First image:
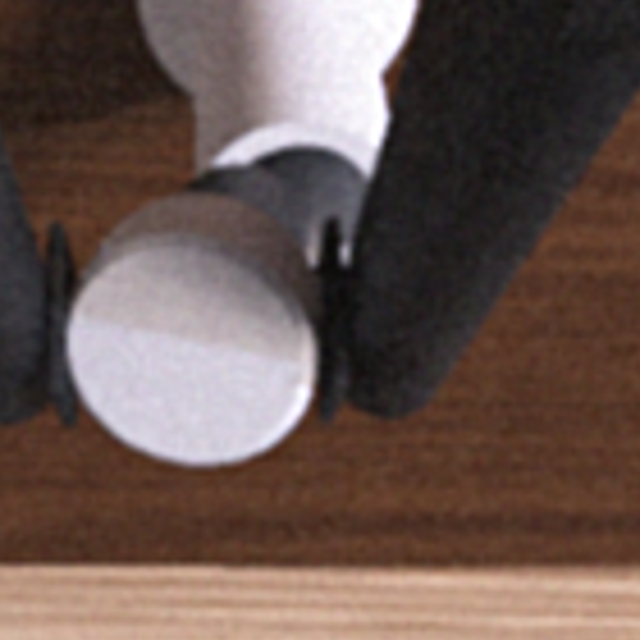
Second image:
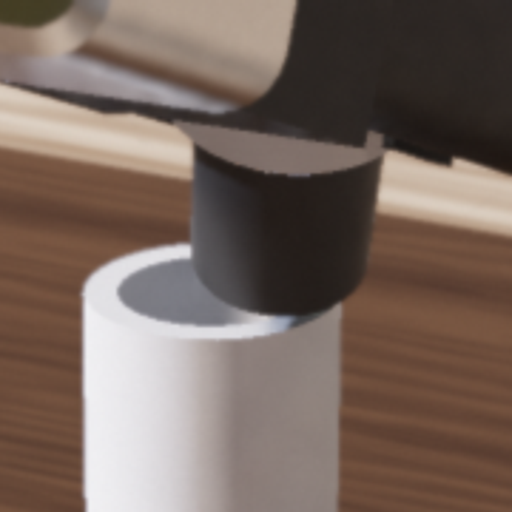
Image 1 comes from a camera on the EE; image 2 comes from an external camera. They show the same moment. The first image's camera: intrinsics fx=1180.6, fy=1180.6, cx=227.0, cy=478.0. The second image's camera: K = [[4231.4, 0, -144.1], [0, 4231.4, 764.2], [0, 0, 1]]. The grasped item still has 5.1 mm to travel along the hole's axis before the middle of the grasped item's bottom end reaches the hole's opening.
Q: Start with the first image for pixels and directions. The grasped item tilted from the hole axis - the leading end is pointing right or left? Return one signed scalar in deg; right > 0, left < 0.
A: +10.0

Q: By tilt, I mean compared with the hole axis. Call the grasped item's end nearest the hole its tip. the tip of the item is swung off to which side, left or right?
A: right

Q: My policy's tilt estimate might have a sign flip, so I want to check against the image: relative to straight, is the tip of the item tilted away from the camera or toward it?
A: The tip is tilted away from the camera.

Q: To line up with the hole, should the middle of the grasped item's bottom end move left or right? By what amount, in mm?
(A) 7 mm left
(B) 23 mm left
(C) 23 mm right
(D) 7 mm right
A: D

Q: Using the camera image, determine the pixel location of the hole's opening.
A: (298, 206)

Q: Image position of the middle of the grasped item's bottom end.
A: (240, 232)

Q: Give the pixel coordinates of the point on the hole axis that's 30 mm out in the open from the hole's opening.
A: (315, 382)

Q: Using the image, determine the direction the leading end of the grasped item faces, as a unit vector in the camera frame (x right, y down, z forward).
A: [0.18, -0.55, 0.82]

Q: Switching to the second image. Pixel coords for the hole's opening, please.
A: (212, 290)

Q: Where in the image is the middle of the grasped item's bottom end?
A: (279, 255)

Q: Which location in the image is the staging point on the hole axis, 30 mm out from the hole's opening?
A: (212, 2)

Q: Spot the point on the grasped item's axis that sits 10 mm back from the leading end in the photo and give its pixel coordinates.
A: (285, 180)

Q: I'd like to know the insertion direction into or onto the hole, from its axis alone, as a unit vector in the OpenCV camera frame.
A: [0.04, 0.88, 0.47]

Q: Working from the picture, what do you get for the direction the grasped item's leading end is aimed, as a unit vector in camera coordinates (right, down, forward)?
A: [0.02, 0.64, 0.77]

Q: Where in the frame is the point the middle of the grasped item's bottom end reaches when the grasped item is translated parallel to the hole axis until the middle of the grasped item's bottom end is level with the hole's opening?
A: (279, 303)

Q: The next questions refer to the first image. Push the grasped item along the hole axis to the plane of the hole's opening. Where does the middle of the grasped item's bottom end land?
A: (239, 205)

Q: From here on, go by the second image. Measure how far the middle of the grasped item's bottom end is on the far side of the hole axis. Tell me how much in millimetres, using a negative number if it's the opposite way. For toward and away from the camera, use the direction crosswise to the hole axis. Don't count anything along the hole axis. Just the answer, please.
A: -4

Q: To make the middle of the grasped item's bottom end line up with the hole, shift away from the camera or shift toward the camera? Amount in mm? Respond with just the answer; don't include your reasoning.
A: away, 4 mm
